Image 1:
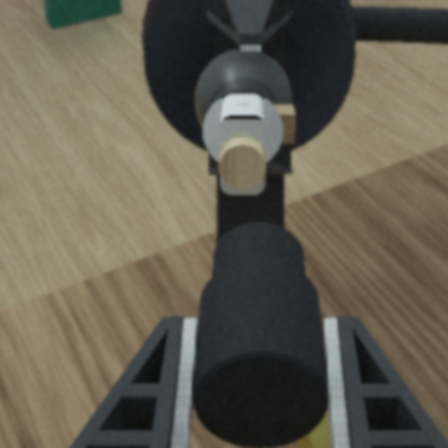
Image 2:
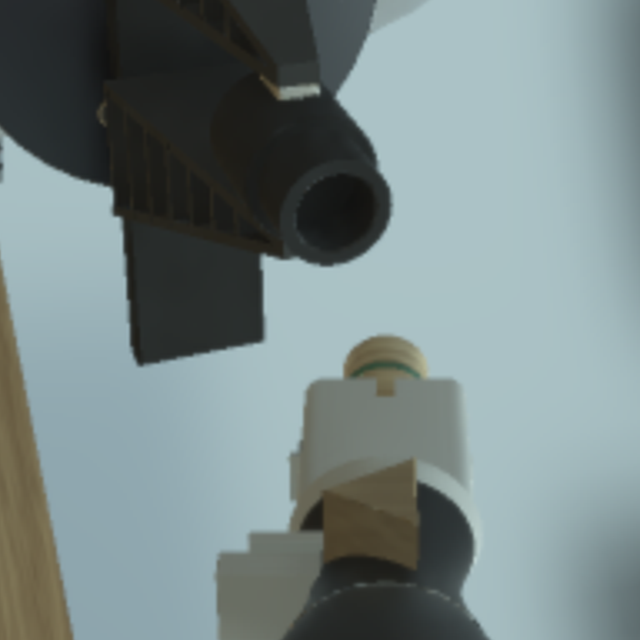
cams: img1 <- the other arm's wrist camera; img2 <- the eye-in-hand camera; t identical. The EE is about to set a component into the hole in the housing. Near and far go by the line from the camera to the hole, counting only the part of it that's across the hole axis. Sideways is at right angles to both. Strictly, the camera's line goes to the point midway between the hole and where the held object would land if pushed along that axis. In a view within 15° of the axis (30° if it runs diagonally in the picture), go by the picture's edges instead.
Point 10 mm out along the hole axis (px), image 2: (367, 255)
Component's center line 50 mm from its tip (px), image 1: (243, 102)
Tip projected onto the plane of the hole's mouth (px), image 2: (299, 240)
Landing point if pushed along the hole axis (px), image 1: (241, 282)

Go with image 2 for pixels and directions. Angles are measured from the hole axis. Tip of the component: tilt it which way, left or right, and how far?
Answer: 18° to the left

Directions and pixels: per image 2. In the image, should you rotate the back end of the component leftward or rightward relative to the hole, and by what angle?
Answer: Rightward, 18°
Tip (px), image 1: (242, 166)
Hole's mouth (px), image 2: (336, 213)

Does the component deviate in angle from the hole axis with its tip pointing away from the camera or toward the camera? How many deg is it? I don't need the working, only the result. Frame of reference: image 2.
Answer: Away, 10°

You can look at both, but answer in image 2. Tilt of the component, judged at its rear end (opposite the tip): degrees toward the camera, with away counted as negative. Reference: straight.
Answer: 10°
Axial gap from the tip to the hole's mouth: 27.1 mm
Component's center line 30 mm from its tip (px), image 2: (385, 581)

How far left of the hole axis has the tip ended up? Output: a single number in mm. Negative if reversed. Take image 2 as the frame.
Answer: 5.0

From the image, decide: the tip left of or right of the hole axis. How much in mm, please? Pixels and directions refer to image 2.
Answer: Left, 5.0 mm
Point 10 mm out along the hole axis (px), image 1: (257, 212)
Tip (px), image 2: (385, 369)
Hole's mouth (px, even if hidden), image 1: (258, 258)
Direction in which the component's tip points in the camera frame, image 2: [-0.02, -0.40, 0.91]
